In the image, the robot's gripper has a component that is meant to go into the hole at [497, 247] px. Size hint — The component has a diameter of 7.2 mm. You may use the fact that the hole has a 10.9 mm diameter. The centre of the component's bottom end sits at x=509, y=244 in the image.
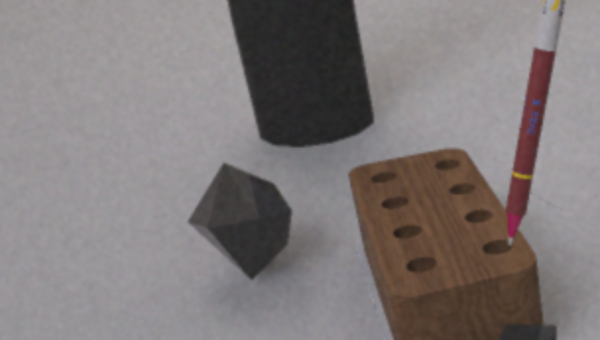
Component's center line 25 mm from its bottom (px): x=522, y=176
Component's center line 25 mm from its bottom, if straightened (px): x=501, y=179
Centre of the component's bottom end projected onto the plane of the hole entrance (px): x=511, y=258
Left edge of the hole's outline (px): x=482, y=249
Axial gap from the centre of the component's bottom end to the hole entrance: 5.6 mm
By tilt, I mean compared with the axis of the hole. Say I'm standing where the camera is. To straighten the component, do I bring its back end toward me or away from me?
Toward
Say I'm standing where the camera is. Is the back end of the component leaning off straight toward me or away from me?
Away
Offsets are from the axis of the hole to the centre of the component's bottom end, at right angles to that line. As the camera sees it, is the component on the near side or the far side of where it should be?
the near side
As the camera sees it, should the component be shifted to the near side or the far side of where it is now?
the far side
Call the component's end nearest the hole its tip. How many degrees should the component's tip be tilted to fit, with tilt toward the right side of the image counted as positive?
16°
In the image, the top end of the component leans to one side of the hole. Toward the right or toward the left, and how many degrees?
Toward the right, 16°
